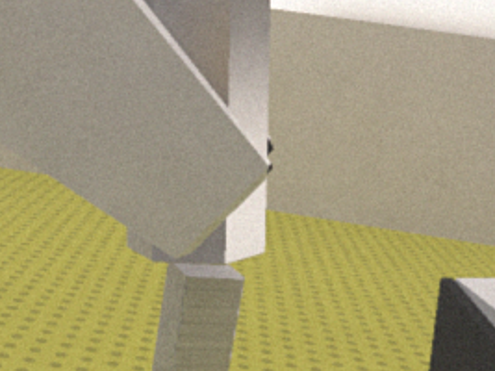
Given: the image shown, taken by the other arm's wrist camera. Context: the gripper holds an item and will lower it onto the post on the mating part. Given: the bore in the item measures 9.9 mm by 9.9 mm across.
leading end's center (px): (194, 251)
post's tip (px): (206, 267)
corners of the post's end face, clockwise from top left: (167, 256), (223, 260), (246, 279), (186, 276)
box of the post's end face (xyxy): [167, 256, 246, 279]
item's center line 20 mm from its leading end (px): (196, 115)
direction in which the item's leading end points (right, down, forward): [-0.01, 0.99, 0.13]
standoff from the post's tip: 3.4 mm
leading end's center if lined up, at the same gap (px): (209, 246)
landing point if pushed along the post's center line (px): (191, 273)
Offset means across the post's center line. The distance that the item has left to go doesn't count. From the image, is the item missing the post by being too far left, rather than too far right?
Yes
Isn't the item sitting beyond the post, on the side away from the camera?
No
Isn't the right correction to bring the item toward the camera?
No
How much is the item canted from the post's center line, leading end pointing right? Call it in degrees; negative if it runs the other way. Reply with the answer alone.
8
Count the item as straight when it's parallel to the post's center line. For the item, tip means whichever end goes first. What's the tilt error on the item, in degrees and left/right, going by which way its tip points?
8° right
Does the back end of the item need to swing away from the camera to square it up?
No
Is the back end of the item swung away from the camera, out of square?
Yes
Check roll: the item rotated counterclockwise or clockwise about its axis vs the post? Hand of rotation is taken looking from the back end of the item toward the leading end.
clockwise
